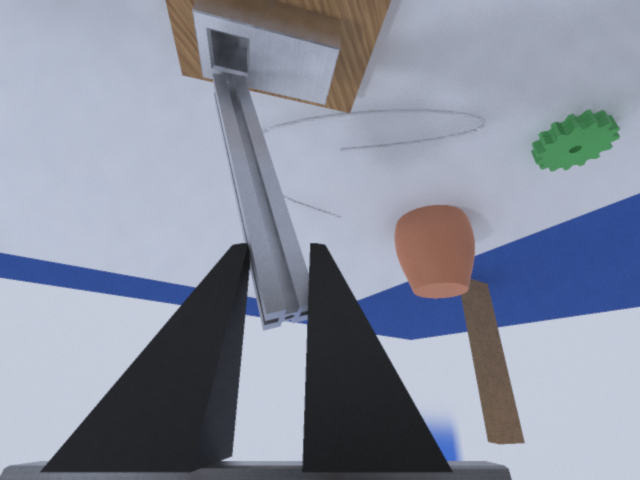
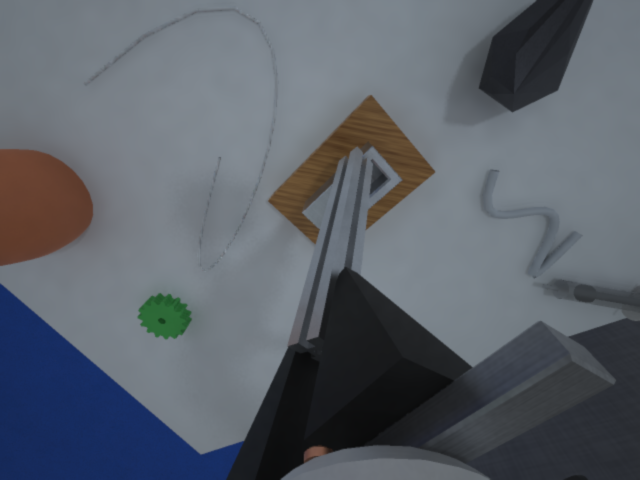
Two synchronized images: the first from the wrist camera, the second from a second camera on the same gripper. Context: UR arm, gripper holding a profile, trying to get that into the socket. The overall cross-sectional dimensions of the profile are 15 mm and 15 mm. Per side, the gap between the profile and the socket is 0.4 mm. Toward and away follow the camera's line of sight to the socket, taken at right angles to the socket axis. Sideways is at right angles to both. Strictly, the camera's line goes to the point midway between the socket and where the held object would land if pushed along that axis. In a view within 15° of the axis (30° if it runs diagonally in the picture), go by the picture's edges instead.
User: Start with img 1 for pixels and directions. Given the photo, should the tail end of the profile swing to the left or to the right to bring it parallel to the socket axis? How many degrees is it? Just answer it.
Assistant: left, 16°

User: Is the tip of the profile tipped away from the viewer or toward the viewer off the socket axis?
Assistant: away

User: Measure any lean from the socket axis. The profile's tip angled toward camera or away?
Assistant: away

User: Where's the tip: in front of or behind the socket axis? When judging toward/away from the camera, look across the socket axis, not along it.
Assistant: behind

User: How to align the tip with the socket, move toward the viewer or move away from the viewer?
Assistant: toward

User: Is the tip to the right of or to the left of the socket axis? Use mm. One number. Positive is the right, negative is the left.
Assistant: 4.6

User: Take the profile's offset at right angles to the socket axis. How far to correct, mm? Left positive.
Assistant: 4.6 mm

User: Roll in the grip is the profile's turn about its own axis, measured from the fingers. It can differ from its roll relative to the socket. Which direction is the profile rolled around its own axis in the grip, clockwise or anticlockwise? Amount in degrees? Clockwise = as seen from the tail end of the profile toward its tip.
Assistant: clockwise, 13°
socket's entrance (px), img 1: (229, 54)
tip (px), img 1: (229, 89)
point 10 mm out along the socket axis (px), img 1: (225, 67)
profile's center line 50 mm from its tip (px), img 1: (246, 154)
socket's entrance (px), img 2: (371, 179)
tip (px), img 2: (355, 162)
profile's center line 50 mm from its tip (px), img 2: (346, 212)
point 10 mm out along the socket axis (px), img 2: (373, 183)
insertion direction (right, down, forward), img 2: [0.05, -0.41, 0.91]
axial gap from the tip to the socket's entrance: 3.6 mm
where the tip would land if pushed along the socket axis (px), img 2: (355, 161)
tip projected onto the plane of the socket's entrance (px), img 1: (230, 85)

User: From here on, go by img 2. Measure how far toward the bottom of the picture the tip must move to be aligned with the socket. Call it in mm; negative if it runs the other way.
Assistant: 11.5

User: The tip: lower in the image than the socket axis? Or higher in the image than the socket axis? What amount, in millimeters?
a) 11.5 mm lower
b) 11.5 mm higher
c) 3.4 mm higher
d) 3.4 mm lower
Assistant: b

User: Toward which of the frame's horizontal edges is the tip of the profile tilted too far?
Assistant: Toward the top edge
